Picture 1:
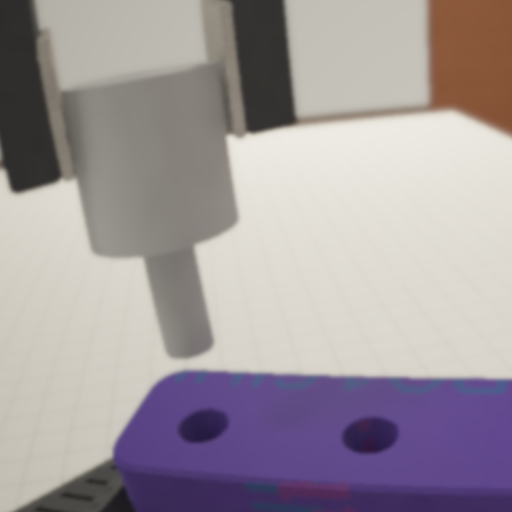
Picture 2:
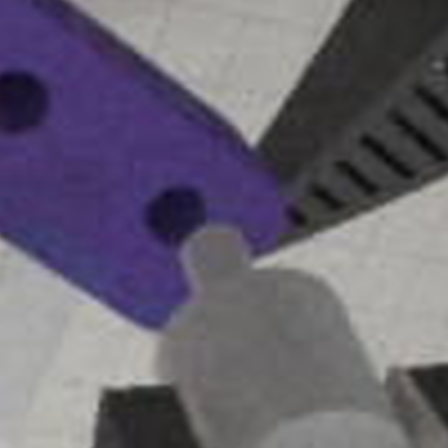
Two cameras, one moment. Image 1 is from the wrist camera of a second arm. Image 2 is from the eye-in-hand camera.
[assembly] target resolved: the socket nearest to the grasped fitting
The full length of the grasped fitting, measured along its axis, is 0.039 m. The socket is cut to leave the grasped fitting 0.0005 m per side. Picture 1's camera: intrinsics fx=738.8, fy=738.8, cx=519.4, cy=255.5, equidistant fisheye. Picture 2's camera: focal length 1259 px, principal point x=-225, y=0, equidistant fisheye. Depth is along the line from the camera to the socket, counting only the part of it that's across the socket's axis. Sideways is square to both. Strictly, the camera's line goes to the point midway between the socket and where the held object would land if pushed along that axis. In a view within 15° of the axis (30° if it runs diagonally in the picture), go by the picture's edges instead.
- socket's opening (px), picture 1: x=203, y=425
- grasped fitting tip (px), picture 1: x=190, y=348
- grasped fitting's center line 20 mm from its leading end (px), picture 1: x=161, y=216
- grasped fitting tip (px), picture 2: x=212, y=248
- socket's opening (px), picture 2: x=176, y=215
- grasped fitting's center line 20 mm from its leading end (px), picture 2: x=256, y=360
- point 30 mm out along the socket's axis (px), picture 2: x=247, y=342
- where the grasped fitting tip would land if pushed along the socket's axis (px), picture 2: x=172, y=182
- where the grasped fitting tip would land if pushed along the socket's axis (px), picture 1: x=217, y=440

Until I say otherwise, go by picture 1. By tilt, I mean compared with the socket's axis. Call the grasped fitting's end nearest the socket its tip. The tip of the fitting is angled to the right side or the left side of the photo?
It is angled to the left side.

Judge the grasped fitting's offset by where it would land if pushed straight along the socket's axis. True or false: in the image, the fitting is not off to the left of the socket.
True

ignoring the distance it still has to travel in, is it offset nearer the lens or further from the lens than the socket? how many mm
nearer the lens, 4.9 mm

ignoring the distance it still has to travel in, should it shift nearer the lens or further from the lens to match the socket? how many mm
further from the lens, 4.9 mm

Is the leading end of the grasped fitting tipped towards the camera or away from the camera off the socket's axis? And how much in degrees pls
7° towards

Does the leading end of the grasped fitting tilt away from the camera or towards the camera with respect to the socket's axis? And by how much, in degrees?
7° towards
